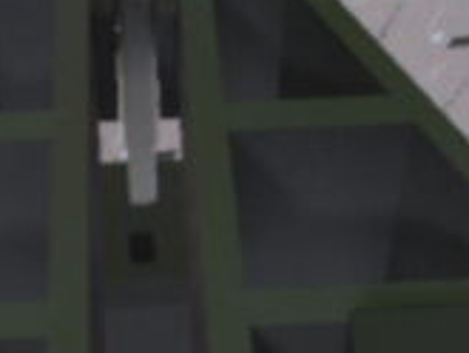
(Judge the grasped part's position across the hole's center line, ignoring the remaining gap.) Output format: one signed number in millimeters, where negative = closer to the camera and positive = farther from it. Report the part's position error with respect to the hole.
2.0
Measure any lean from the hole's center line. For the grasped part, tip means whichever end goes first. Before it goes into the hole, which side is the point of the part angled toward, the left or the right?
It's angled toward the right.
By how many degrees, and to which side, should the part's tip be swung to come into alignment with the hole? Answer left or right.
3.1 degrees, left
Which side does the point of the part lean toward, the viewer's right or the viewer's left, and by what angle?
The viewer's right, 3.1°
